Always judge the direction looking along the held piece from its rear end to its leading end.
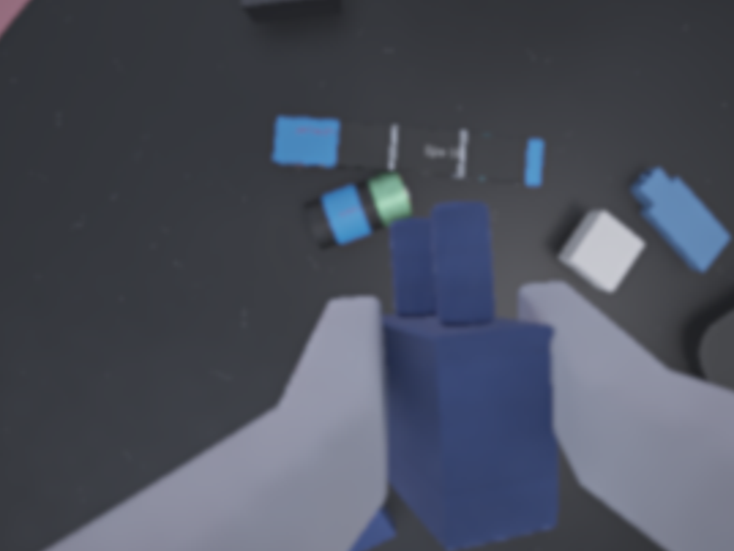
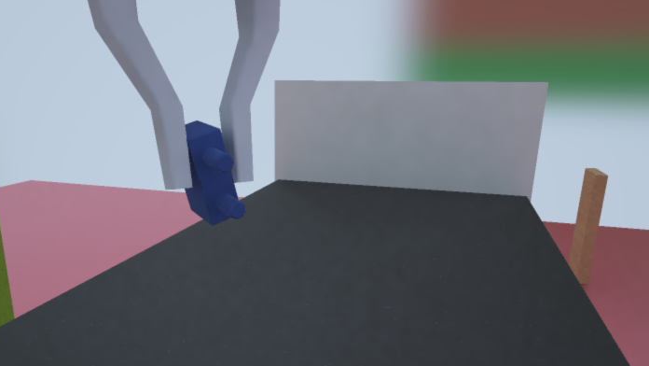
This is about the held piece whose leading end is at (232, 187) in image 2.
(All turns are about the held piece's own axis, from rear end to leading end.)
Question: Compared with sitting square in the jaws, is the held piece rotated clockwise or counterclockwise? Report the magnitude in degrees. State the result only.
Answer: Clockwise, 16°

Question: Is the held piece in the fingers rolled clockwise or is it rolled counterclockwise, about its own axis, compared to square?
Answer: Clockwise
